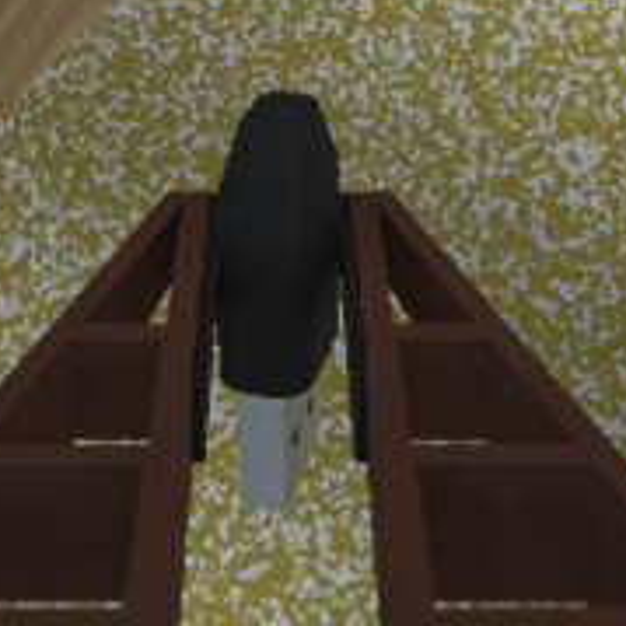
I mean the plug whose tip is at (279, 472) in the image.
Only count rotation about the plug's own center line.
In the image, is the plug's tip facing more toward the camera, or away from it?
Away
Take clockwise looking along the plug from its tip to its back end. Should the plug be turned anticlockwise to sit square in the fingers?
No
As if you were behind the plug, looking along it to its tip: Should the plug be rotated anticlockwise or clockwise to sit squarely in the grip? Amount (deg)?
16 degrees anticlockwise
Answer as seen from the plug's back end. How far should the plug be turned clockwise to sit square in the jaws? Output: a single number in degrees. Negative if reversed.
-16
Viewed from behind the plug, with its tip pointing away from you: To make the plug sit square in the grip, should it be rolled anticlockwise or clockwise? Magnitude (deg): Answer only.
16 degrees anticlockwise
